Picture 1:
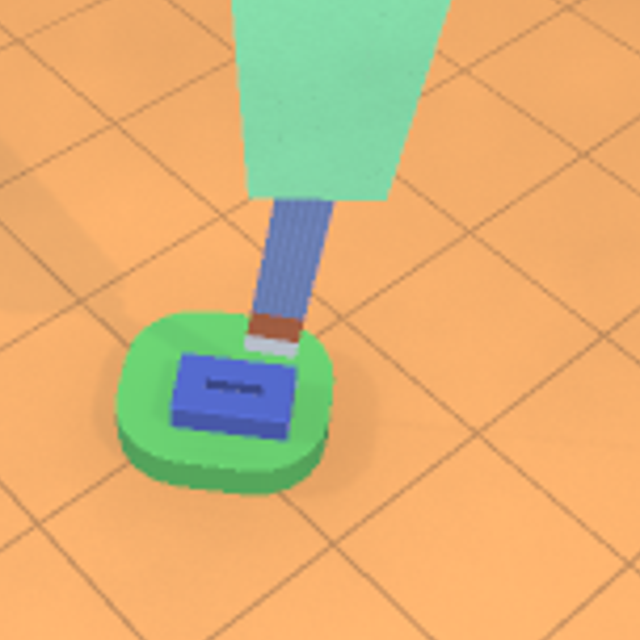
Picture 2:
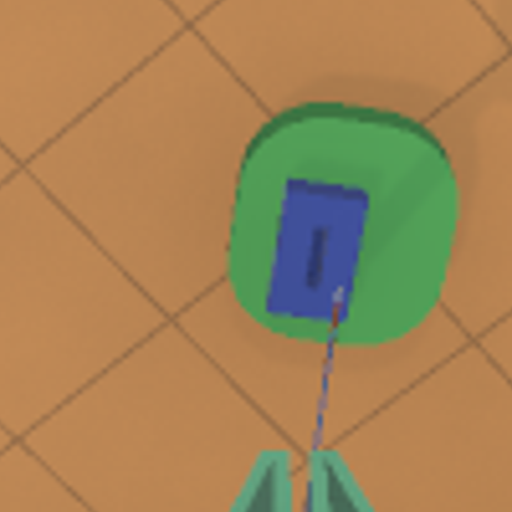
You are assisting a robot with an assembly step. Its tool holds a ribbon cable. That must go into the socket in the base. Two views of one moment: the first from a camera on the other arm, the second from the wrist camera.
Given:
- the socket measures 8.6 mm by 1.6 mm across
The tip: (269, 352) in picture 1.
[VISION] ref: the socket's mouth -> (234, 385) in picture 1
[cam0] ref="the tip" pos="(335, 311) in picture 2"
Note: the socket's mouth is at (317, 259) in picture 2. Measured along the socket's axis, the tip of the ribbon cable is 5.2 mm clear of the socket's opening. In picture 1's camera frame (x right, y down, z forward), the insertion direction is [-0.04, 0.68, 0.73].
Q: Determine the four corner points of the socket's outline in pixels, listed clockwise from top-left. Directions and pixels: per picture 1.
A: (206, 378), (264, 385), (262, 393), (204, 386)
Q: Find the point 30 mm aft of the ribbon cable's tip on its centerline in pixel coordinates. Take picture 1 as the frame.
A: (297, 231)
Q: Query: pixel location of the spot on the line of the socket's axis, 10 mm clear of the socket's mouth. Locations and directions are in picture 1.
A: (235, 343)
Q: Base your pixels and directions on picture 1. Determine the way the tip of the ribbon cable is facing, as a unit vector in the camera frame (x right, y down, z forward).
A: [-0.13, 0.59, 0.80]
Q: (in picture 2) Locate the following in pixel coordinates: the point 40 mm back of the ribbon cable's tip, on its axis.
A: (308, 498)
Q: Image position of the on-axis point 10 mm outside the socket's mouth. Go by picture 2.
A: (319, 291)
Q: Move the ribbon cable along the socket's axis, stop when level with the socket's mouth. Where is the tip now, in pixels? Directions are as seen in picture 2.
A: (334, 294)
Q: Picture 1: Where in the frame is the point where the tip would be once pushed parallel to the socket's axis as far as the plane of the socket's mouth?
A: (268, 373)
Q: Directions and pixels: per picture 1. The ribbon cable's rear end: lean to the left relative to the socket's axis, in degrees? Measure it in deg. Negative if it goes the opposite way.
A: -5
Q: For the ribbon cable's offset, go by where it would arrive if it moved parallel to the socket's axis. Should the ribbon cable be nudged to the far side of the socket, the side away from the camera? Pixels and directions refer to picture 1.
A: No
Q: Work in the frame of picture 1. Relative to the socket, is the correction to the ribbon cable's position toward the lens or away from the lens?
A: Toward the lens
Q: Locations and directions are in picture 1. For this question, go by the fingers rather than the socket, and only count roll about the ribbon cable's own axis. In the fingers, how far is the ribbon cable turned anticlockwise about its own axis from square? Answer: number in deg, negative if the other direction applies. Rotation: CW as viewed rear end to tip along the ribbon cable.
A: -7
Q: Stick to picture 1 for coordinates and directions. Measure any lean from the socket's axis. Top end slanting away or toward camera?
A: toward
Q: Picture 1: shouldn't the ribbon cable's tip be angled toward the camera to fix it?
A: yes
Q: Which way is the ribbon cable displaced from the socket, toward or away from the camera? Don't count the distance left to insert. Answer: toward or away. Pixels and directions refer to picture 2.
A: away
